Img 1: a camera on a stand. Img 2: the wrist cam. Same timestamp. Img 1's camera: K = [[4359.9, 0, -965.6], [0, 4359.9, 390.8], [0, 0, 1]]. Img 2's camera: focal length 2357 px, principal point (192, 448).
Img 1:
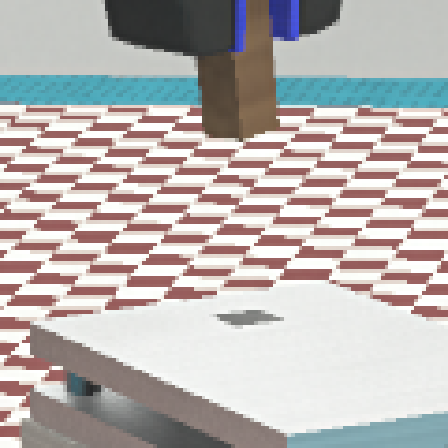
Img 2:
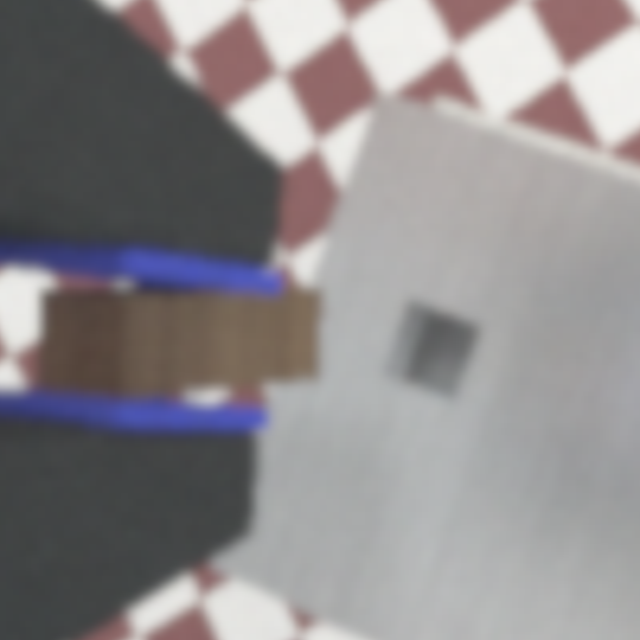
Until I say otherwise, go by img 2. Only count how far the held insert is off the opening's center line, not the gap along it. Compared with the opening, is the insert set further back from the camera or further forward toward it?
Further back

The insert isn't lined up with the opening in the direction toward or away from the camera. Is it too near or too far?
Too far

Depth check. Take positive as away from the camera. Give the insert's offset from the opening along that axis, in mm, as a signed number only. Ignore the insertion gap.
+1.2

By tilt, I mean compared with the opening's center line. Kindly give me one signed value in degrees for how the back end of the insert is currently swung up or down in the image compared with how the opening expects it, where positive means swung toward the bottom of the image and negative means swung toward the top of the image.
+5°

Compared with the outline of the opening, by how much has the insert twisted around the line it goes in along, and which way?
Anticlockwise, 16°.

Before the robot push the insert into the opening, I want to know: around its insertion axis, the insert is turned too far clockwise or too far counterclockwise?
Too far counterclockwise

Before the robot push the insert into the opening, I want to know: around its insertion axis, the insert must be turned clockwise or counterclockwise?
Clockwise
